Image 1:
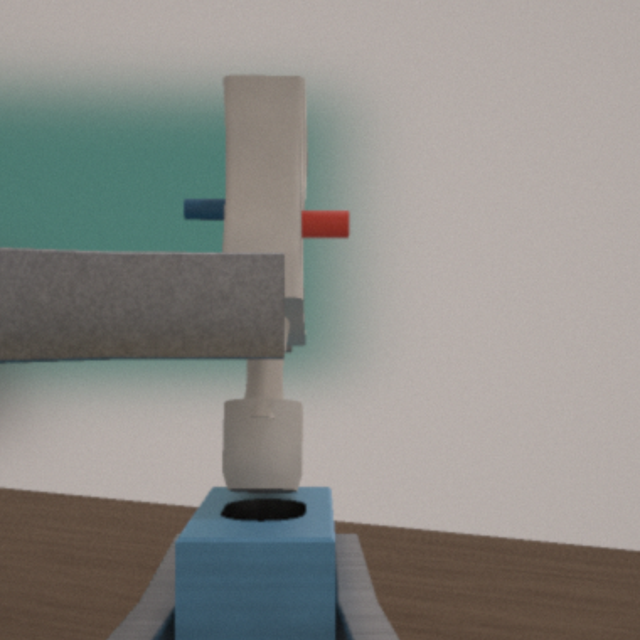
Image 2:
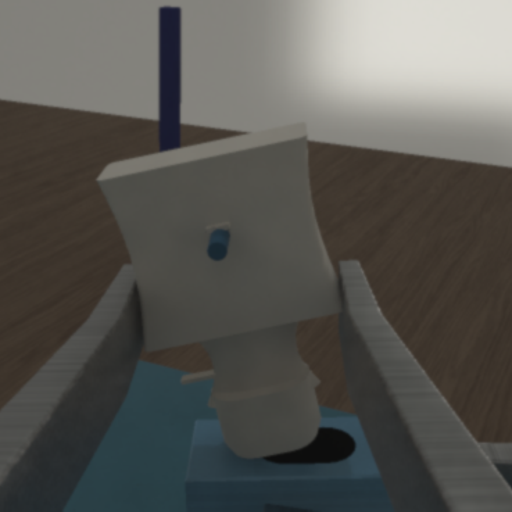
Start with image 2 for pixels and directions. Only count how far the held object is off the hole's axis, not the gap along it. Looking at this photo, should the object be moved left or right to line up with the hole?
It should be moved right.

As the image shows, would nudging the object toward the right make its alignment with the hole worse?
No

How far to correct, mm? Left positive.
-6.1 mm

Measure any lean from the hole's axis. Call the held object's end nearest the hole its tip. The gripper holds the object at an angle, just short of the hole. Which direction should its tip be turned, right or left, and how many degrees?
Left, 12 degrees

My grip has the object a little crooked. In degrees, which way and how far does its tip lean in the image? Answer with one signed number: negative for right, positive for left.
-12°

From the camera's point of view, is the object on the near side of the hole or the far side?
The near side.

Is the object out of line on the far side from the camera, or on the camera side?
On the camera side, 0.6 mm.

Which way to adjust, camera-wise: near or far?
Far.
